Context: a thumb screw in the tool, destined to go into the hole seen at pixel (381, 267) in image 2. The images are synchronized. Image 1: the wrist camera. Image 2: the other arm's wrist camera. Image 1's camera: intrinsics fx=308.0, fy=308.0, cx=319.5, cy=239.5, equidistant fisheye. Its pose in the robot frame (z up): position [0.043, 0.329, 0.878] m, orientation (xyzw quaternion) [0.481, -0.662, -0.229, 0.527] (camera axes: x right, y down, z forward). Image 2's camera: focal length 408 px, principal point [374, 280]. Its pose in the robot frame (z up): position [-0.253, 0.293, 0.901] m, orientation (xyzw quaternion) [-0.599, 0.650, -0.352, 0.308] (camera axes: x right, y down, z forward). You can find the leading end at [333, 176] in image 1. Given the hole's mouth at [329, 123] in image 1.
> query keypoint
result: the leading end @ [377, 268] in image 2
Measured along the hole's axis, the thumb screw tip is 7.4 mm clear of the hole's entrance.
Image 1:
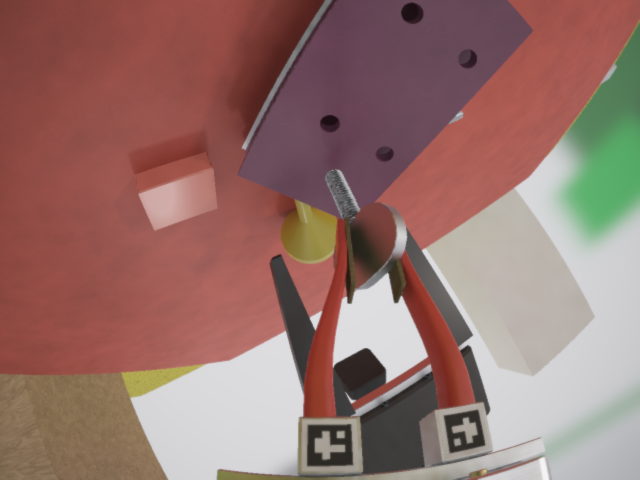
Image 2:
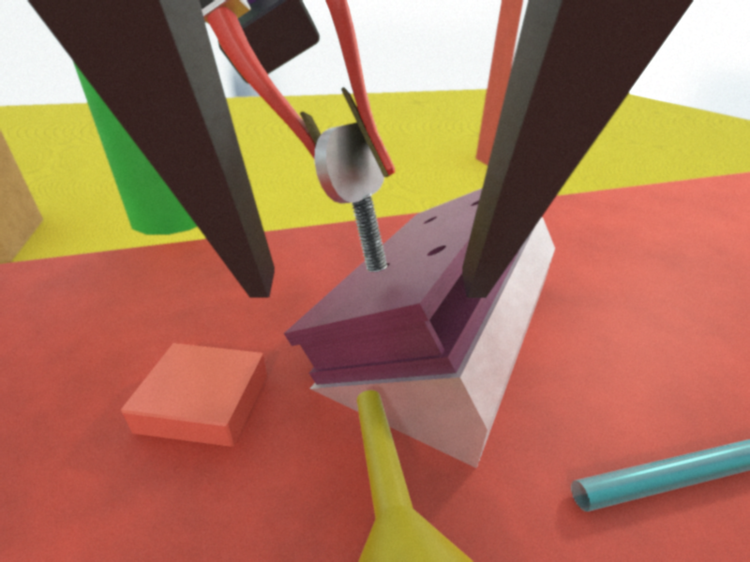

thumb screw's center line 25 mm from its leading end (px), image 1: [348, 208]
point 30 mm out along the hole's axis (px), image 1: [331, 155]
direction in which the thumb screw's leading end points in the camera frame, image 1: [-0.27, -0.77, 0.57]
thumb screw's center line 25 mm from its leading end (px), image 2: [365, 217]
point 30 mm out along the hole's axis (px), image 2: [354, 218]
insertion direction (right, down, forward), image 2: [0.46, 0.85, 0.26]
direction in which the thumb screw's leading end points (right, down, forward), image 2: [0.21, 0.91, 0.36]
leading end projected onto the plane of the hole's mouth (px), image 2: [384, 282]
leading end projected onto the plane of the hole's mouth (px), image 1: [333, 168]
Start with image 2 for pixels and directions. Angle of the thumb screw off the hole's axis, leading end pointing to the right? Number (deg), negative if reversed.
-15
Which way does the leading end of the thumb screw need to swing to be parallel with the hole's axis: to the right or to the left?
right
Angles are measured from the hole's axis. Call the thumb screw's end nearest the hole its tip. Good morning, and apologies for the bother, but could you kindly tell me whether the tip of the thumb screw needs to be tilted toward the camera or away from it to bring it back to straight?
Toward
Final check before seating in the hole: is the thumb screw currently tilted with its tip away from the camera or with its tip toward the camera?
It is tilted with its tip 7° away from the camera.
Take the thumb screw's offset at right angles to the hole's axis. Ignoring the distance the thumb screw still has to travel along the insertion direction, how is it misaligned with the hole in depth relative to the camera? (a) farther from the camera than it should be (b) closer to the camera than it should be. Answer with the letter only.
b
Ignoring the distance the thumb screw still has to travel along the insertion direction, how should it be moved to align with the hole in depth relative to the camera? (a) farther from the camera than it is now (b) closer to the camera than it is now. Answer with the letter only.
a
